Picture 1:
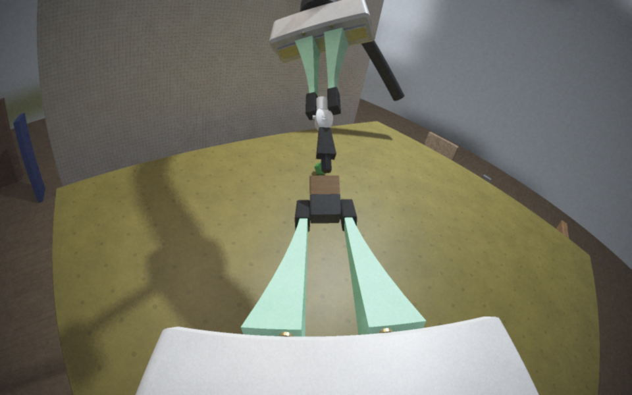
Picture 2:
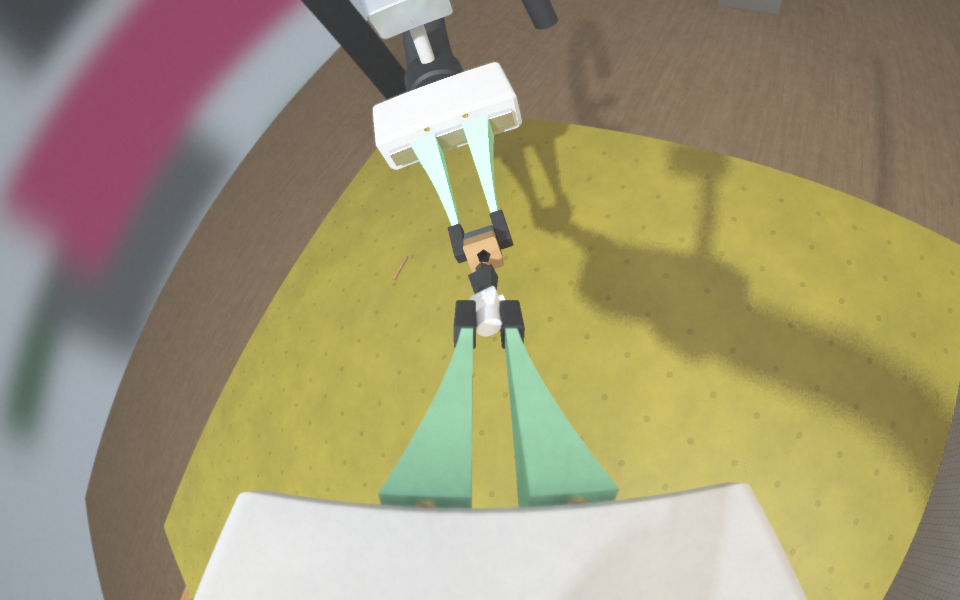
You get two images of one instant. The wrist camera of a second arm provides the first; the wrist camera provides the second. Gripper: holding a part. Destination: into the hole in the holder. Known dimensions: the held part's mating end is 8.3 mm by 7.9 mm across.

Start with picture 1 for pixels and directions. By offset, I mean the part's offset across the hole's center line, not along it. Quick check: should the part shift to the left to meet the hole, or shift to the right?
It should shift to the left.
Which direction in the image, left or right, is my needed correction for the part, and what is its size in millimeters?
Left, 2 mm
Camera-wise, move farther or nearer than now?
Nearer
